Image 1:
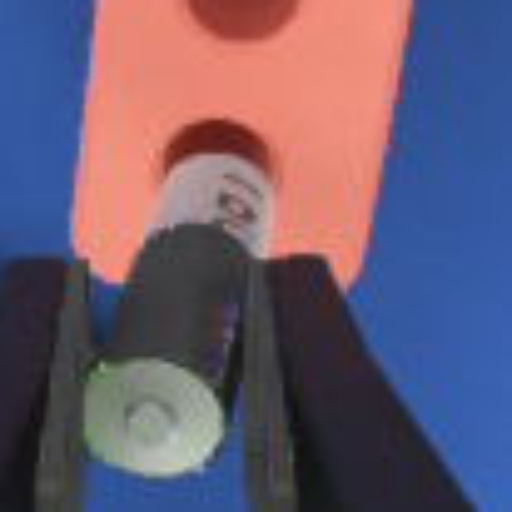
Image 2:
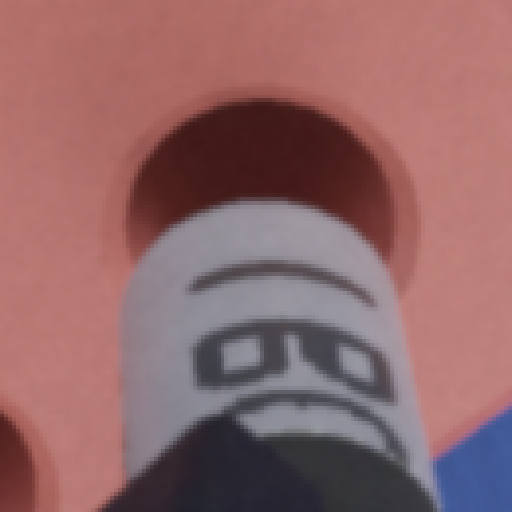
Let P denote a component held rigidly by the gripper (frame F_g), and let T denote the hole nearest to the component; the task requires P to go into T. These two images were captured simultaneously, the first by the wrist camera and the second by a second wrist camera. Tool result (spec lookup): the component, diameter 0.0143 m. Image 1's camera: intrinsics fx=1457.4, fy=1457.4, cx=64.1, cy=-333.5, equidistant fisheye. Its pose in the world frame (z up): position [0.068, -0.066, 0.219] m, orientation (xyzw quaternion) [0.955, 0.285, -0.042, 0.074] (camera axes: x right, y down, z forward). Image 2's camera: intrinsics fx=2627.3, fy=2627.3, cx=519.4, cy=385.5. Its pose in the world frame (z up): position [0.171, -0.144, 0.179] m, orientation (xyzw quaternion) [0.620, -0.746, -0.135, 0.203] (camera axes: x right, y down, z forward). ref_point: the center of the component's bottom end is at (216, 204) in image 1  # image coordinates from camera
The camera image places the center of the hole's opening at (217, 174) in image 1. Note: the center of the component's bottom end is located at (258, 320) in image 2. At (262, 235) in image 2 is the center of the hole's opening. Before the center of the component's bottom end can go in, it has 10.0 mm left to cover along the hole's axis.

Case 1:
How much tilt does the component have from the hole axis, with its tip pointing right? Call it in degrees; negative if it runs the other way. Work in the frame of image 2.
0
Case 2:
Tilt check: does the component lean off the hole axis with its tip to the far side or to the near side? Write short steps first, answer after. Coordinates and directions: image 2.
If it were straight, the component would be seen about 26° from end-on
It's seen about 32° from end-on
Its back end leans 32 - 26 = 6° to the far side, so its tip points to the near side
Final answer: near side
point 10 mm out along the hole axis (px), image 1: (214, 210)
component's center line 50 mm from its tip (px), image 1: (152, 419)
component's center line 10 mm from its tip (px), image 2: (272, 430)
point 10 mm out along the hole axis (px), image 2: (271, 313)
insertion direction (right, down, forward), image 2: [-0.13, -0.45, 0.88]
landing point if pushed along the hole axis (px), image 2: (249, 241)
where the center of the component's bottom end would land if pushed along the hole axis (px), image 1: (218, 169)
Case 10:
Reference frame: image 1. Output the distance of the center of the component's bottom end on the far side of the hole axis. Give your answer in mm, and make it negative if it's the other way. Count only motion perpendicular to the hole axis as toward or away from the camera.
-0.8
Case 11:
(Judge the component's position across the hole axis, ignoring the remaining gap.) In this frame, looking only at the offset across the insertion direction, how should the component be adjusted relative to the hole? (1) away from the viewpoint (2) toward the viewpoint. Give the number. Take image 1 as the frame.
1
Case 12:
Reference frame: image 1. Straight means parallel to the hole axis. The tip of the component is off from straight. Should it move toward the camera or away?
toward
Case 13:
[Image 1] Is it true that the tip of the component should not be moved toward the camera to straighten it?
No
